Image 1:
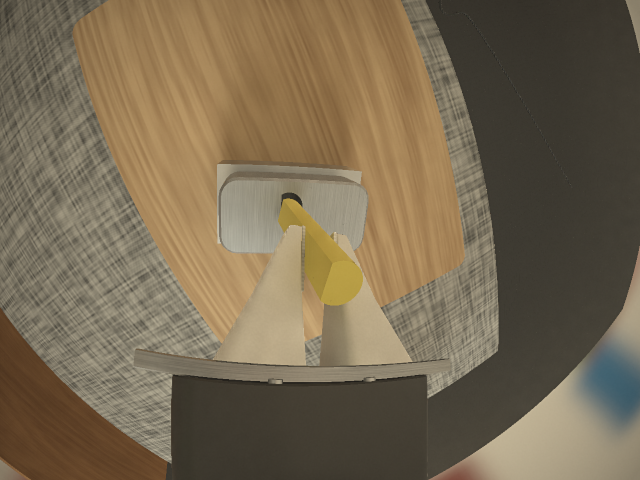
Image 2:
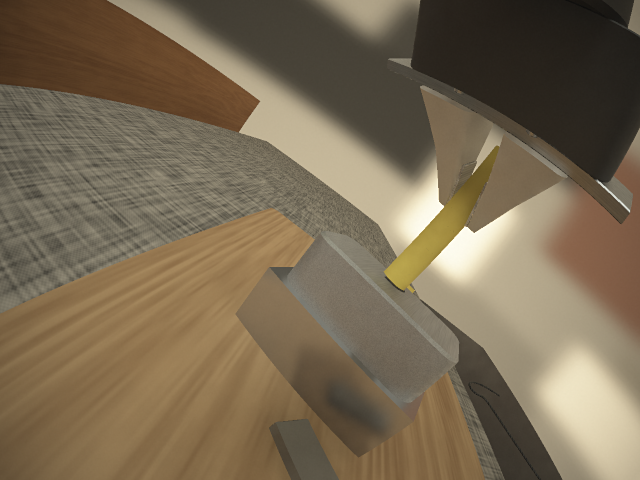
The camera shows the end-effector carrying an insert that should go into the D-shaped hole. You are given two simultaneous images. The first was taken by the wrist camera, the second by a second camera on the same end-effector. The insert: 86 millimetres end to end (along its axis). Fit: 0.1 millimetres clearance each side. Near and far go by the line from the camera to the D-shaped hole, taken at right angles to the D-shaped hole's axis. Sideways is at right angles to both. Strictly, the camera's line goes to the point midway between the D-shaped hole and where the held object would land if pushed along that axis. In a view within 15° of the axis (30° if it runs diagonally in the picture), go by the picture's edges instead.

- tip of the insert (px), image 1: (287, 211)
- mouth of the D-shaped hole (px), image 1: (288, 205)
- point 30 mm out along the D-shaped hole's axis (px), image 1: (296, 220)
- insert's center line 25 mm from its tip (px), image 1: (296, 224)
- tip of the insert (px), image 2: (393, 279)
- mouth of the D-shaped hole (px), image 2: (393, 282)
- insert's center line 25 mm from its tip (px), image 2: (427, 244)
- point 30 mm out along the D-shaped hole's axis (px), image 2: (431, 238)
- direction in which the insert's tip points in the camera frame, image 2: [-0.64, 0.72, 0.27]
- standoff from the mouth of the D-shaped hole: 2 mm
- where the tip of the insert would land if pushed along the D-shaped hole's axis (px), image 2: (391, 281)
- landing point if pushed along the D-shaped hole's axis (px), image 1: (287, 211)

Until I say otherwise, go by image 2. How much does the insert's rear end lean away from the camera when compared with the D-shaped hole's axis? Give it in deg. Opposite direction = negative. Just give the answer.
0

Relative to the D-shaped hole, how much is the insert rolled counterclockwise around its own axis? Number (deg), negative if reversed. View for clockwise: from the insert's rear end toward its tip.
-11

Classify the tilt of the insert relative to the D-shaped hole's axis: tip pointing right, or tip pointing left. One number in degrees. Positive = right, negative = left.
-3

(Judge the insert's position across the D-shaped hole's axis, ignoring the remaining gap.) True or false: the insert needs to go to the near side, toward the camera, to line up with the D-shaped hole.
False

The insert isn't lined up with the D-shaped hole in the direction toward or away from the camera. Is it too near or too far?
Too near
